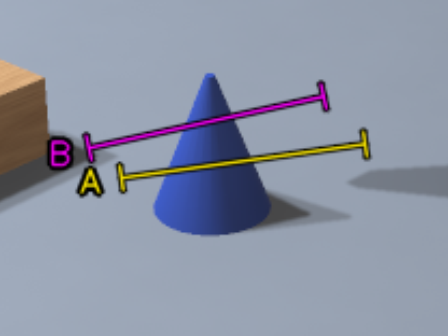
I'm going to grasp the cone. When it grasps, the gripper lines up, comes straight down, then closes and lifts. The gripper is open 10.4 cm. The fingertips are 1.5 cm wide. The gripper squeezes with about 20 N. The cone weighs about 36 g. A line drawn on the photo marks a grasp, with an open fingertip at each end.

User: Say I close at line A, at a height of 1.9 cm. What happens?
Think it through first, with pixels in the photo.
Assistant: Open fingertips: (121, 177) and (365, 144)
Way in: clear.
The fingers overlap it by 4.0 cm from their tips.
Width at the pads: 3.3 cm
Once gripped, the pads press on it about 20° from head-on.
Weight: about 36 g
Center of mass: (211, 171), 0.1 cm horizontally from the middle of where it's gripped
The pads can hold that.
Answer: It's held firmly, and lifts cleanly.
